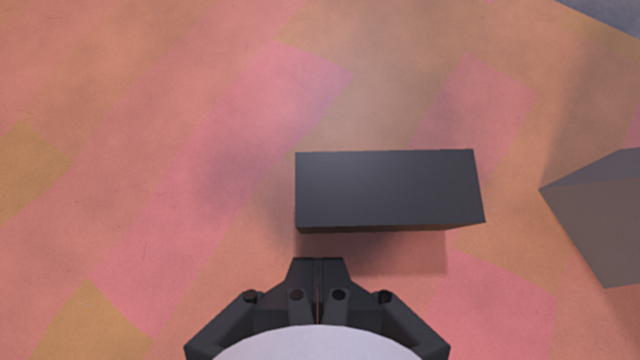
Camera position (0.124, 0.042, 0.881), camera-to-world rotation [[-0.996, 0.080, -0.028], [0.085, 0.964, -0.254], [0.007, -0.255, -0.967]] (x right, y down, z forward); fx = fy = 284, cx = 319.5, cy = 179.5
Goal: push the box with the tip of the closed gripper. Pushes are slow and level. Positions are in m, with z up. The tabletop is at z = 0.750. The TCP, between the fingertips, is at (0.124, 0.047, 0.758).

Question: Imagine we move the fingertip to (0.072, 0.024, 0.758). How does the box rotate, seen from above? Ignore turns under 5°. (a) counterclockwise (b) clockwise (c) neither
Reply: a

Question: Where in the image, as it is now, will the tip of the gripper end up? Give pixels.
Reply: (431, 202)

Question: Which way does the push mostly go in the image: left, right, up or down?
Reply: right

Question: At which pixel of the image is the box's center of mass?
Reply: (378, 195)

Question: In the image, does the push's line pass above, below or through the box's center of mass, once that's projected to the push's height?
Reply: Below it
